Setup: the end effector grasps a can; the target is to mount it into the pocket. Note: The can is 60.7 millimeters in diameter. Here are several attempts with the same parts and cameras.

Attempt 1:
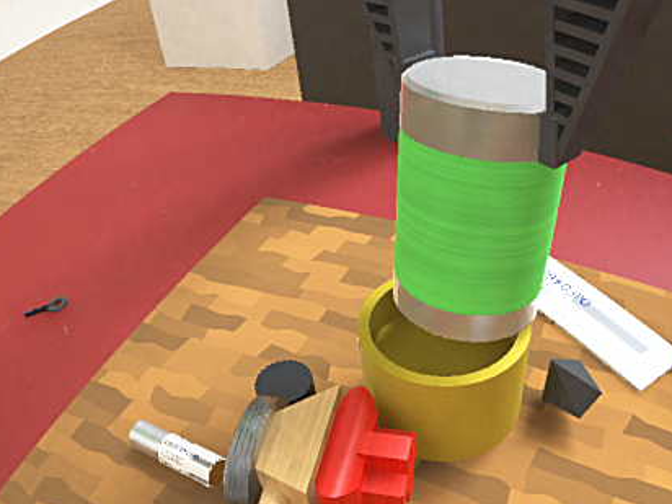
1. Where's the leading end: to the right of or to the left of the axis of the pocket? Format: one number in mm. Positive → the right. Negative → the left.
8.7

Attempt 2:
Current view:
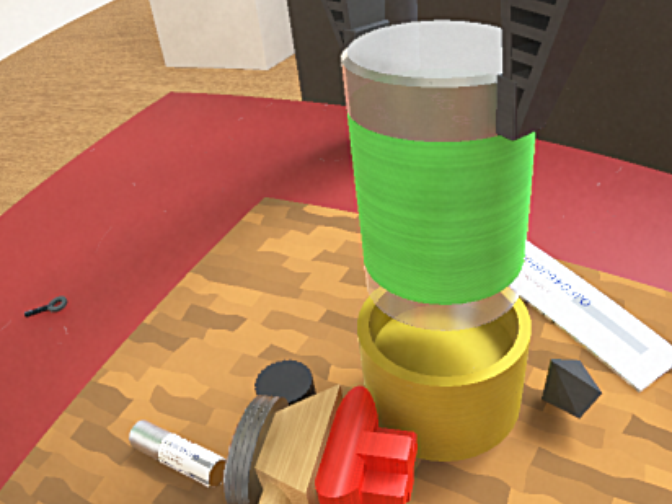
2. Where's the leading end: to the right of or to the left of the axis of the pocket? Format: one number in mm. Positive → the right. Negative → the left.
0.0

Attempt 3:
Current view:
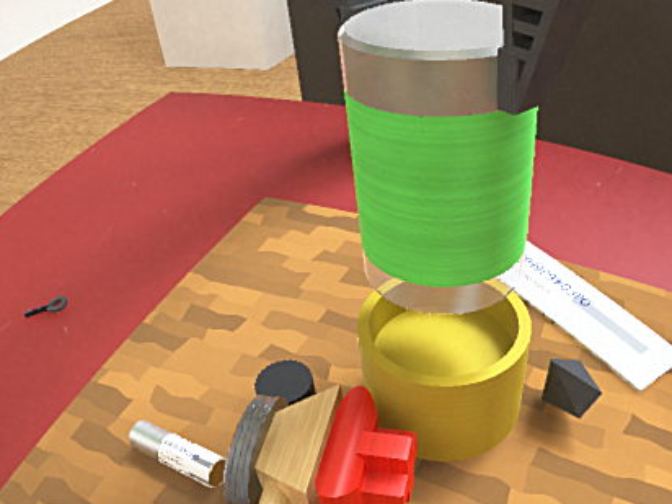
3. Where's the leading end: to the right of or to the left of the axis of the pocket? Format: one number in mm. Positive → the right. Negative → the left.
0.0

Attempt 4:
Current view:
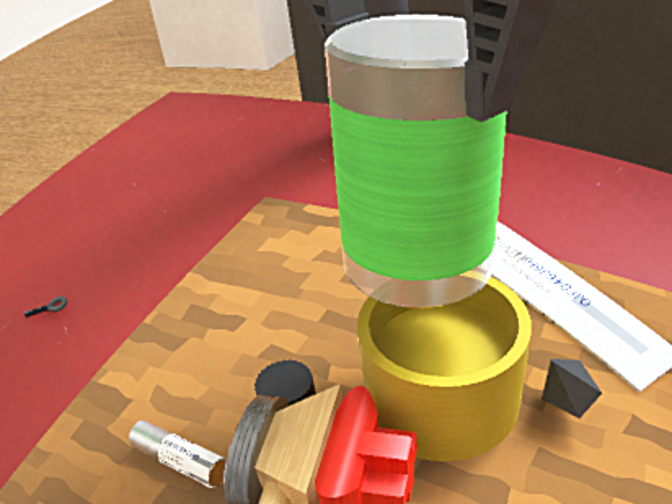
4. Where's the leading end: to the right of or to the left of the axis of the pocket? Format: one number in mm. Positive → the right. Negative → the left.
-10.2

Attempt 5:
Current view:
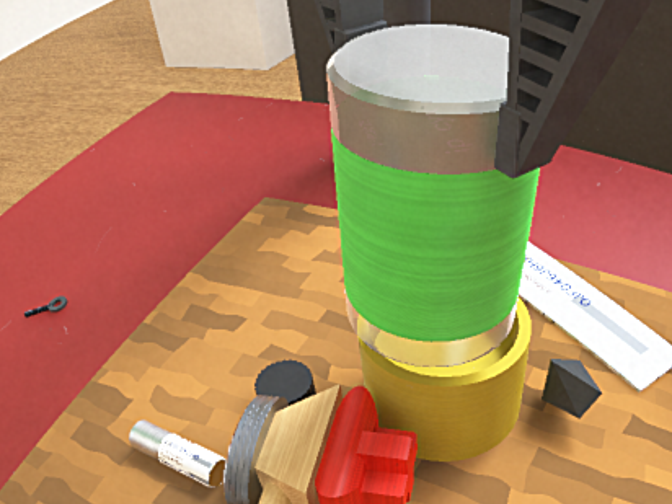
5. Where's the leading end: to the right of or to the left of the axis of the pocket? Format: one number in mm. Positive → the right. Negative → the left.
-5.1

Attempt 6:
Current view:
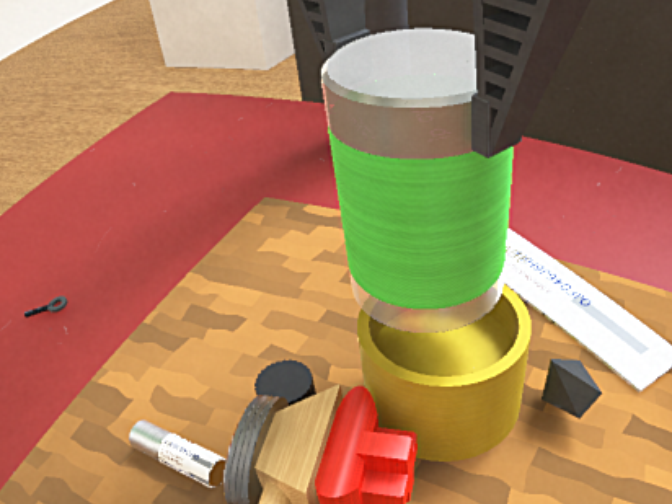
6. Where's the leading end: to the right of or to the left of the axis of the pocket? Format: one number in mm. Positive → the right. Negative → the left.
-6.6

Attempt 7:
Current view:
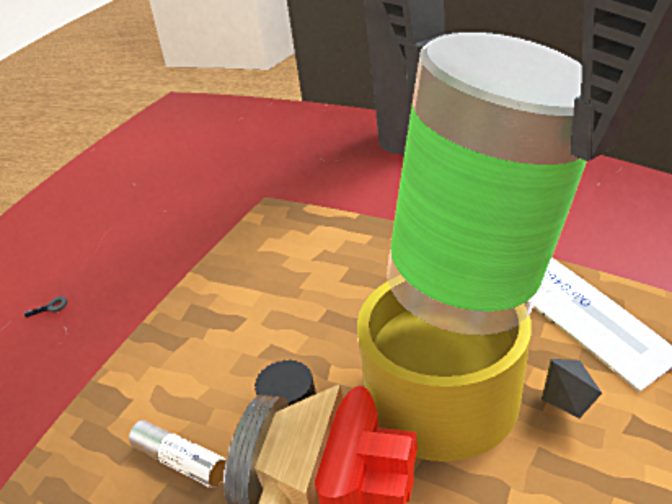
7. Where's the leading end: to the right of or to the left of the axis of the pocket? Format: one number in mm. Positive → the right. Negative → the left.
6.8

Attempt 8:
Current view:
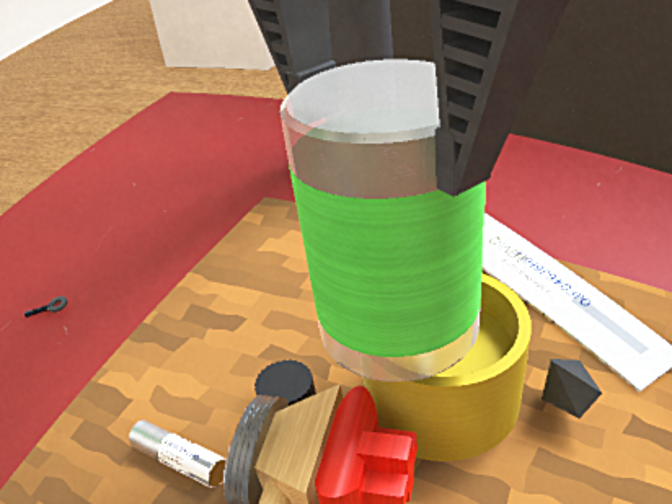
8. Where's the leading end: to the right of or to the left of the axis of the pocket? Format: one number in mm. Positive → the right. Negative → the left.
-17.7
